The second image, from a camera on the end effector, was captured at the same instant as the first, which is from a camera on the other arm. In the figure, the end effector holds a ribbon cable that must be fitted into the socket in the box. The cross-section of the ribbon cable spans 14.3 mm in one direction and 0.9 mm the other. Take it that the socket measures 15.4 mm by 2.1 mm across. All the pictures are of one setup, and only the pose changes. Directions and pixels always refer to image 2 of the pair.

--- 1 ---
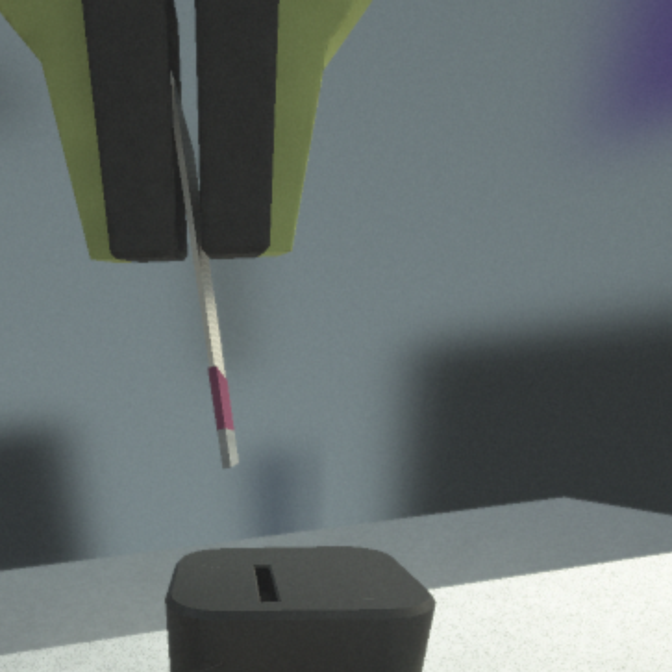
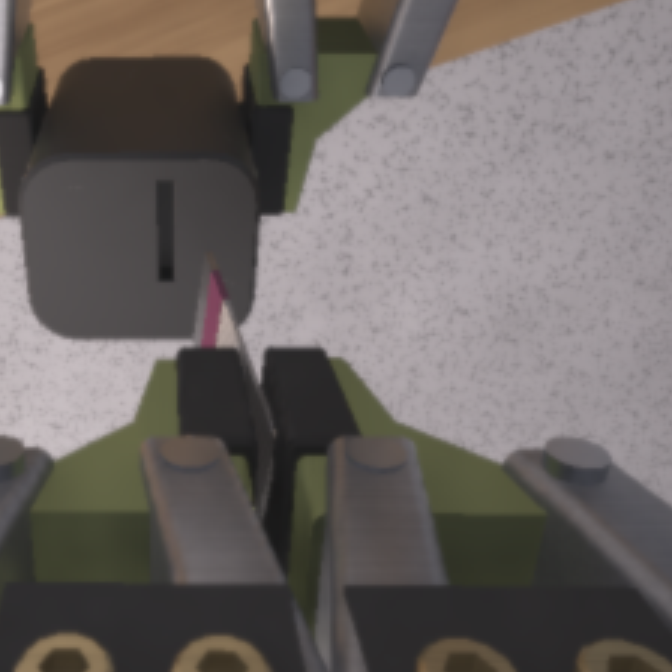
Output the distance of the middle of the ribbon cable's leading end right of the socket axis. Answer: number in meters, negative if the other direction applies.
0.0044
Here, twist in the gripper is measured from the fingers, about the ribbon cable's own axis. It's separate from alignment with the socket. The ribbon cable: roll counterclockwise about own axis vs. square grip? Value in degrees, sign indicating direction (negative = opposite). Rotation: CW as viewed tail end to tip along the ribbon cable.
-5
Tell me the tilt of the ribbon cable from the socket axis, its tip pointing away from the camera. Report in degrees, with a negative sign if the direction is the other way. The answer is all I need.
-5
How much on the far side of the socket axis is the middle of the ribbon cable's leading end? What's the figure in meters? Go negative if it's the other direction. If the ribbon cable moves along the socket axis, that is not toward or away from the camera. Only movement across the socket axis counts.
0.0026
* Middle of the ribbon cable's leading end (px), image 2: (202, 300)

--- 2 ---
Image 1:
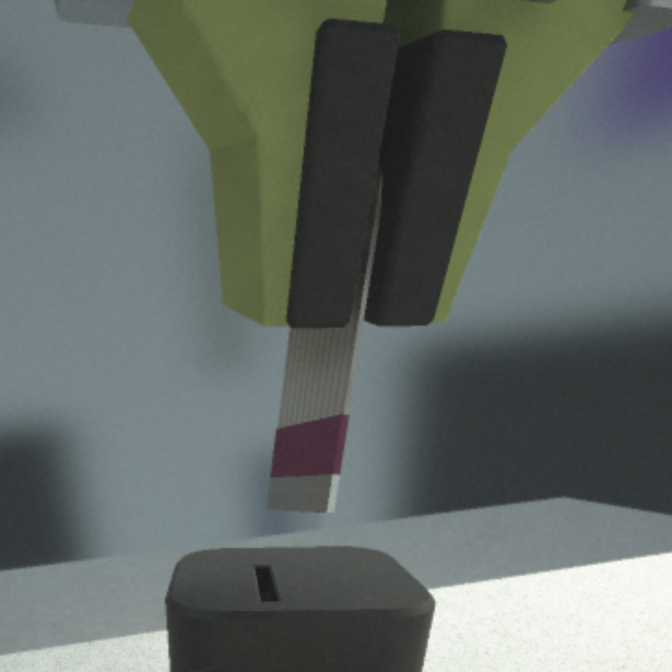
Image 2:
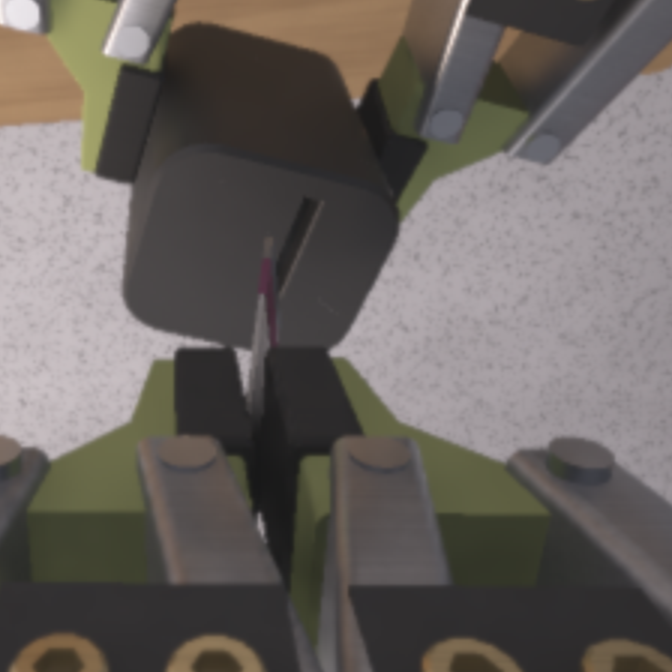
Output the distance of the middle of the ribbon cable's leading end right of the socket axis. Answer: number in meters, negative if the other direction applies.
-0.0030
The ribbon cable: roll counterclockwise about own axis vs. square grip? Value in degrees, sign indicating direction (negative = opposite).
9
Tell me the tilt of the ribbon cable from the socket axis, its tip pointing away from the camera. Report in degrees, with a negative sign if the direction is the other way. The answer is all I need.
-7
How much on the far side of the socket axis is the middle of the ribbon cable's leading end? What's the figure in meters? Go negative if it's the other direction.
-0.0019
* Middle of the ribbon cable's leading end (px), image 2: (273, 280)

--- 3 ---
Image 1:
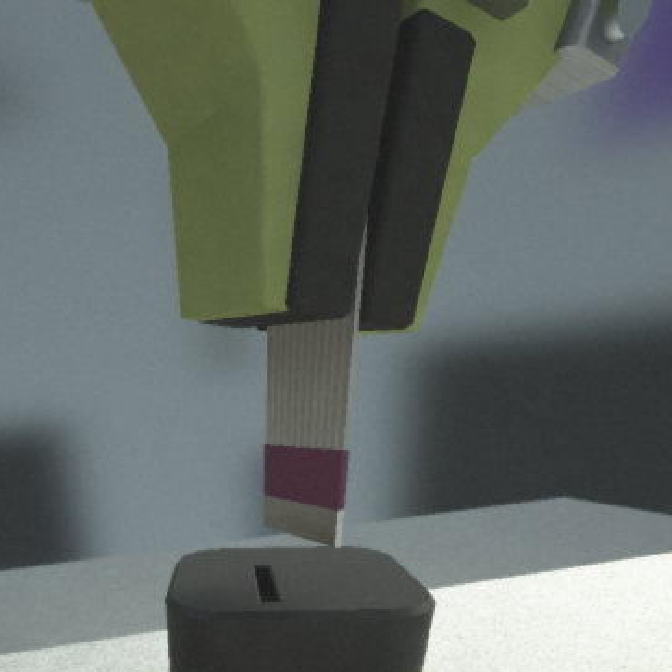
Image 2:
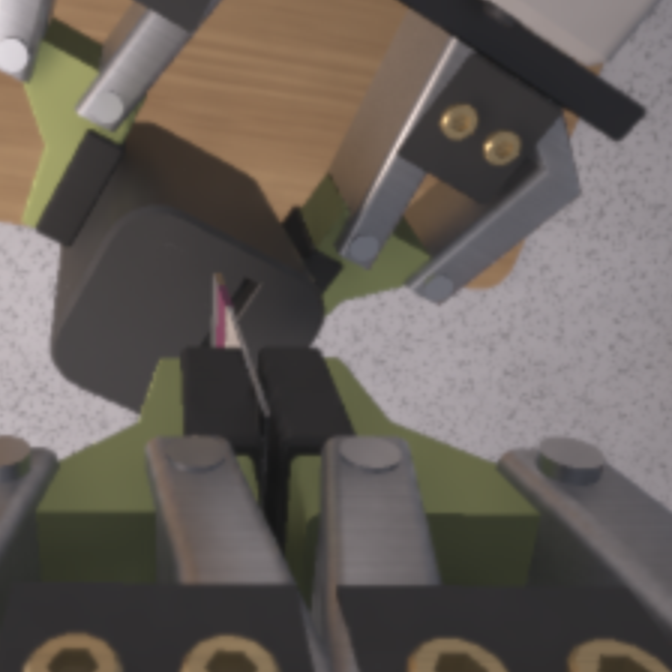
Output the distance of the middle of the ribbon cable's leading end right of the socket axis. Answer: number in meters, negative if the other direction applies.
-0.0009
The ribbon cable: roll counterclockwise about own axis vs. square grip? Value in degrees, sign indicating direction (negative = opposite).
0
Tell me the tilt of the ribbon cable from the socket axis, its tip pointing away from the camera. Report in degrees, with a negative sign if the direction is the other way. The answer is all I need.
-1
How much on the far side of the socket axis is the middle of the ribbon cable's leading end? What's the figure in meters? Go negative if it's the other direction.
-0.0044
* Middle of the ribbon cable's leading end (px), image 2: (215, 322)

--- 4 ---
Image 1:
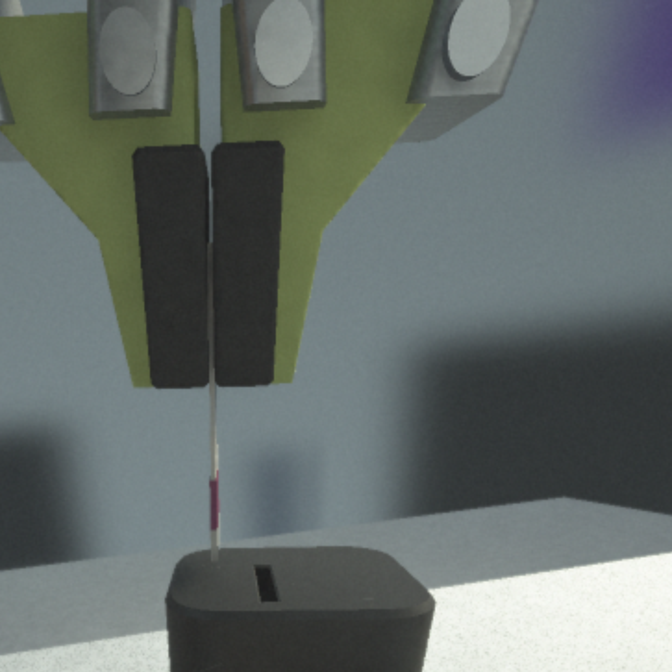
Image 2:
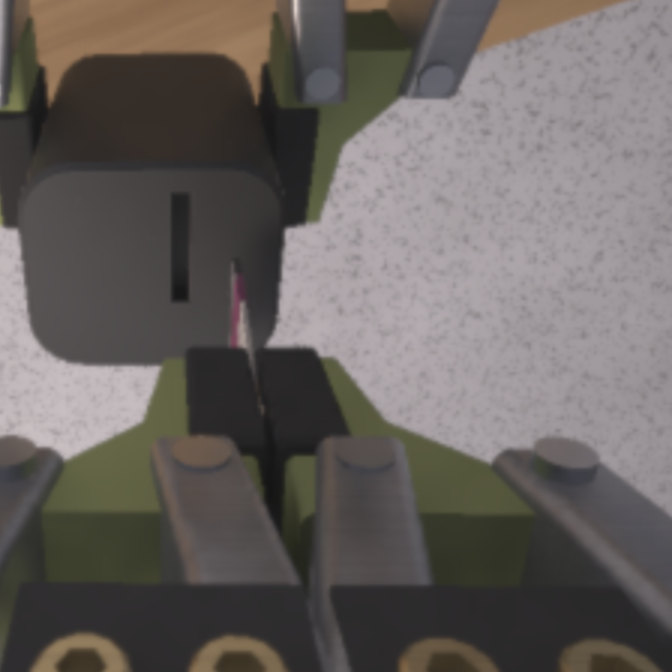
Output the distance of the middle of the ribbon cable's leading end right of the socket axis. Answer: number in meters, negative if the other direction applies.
0.0060
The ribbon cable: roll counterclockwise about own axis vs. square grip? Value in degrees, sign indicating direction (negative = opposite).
0
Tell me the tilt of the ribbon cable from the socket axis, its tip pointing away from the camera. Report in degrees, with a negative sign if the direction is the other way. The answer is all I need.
0
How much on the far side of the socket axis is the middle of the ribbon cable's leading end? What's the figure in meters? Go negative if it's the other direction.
0.0076
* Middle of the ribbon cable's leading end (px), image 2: (233, 307)

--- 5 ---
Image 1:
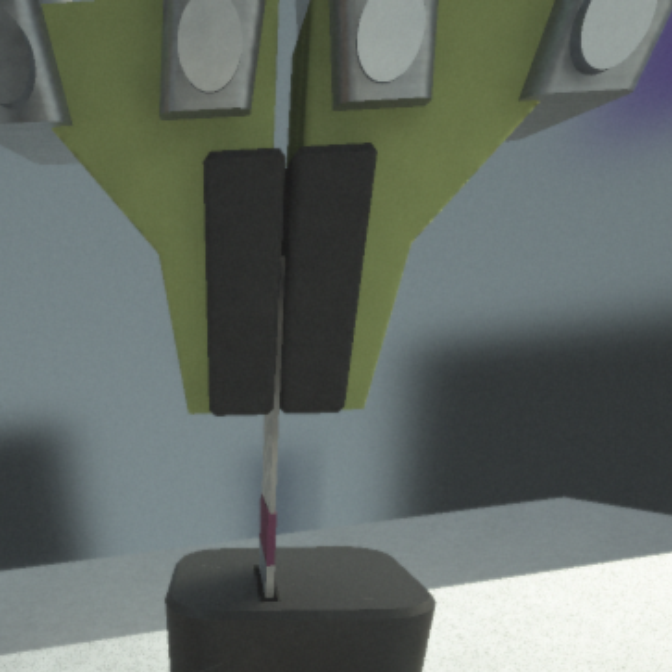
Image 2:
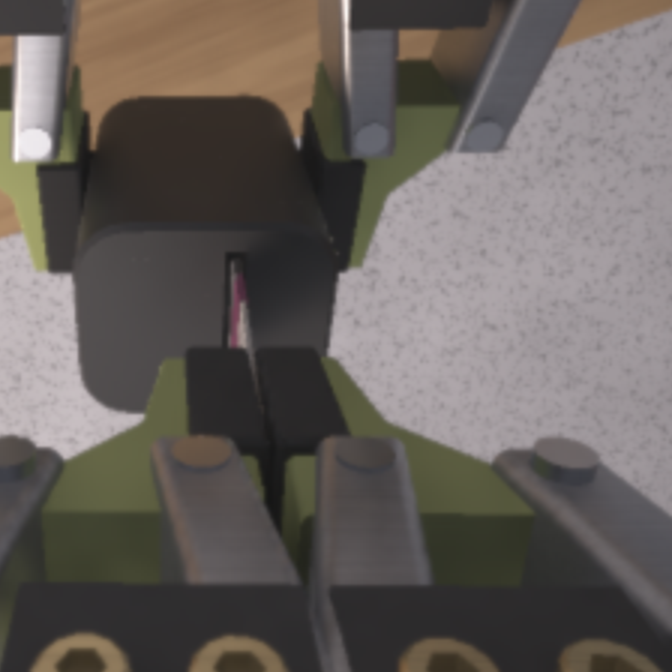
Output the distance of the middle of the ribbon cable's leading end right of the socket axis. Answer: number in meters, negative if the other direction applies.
0.0000
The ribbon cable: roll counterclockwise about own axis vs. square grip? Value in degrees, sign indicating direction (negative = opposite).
0
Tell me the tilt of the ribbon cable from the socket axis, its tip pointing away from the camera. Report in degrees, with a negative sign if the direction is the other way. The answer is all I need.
0
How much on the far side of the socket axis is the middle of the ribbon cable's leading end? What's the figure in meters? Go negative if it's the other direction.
0.0000
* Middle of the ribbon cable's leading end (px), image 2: (233, 307)
